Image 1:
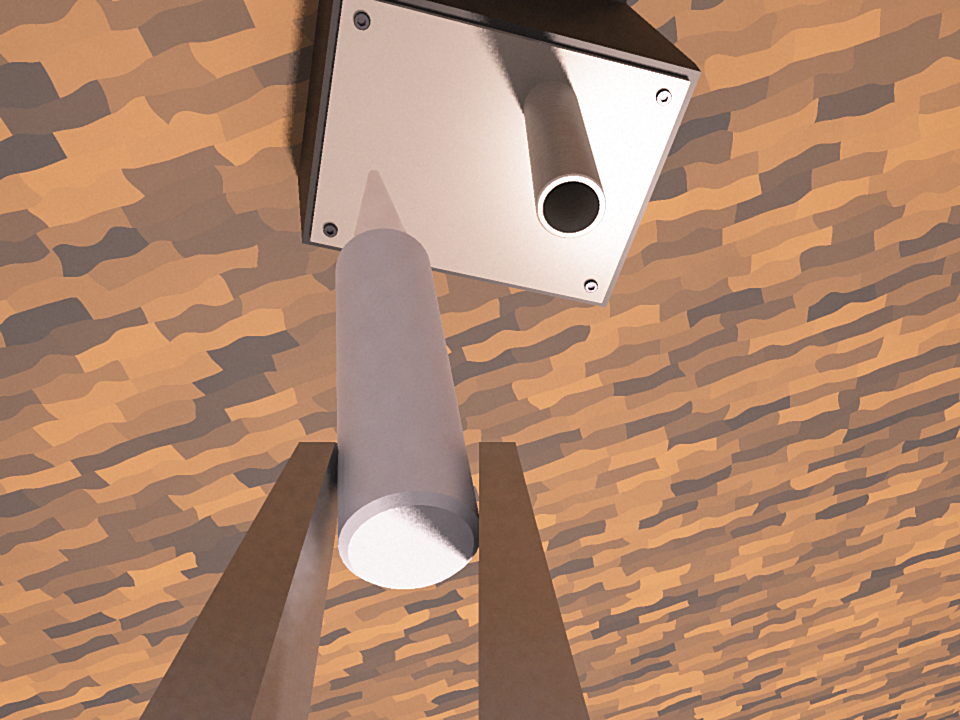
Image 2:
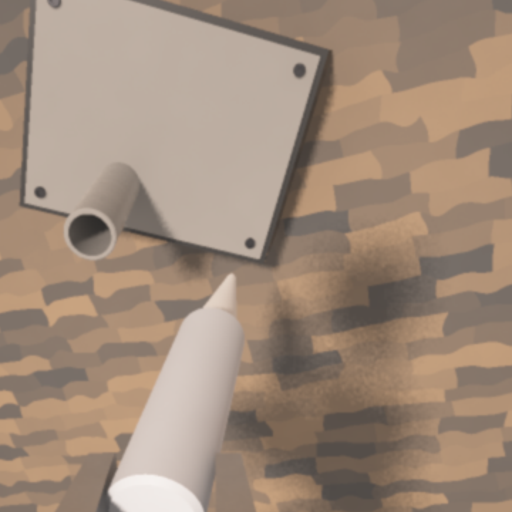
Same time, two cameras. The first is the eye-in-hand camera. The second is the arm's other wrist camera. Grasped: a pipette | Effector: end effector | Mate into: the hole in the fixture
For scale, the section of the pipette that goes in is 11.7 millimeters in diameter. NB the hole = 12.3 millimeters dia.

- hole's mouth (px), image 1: (571, 207)
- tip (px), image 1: (373, 175)
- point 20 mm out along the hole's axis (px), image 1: (580, 254)
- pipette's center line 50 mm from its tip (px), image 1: (388, 314)
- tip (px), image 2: (231, 277)
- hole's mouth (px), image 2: (89, 235)
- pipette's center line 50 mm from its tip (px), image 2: (202, 366)
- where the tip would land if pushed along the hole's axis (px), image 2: (231, 269)
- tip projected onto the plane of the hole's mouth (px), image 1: (377, 162)
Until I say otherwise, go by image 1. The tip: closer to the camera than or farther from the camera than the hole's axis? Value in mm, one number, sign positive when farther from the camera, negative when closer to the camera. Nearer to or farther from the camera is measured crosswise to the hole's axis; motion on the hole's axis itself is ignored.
-10
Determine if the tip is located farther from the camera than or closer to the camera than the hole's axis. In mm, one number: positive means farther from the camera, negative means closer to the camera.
-10
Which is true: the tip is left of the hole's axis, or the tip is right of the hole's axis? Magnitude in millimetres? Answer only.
left, 41 mm
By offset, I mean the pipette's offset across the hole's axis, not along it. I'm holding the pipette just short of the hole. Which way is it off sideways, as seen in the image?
Left.
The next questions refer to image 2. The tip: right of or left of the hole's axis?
right
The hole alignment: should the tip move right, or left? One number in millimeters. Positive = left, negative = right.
42
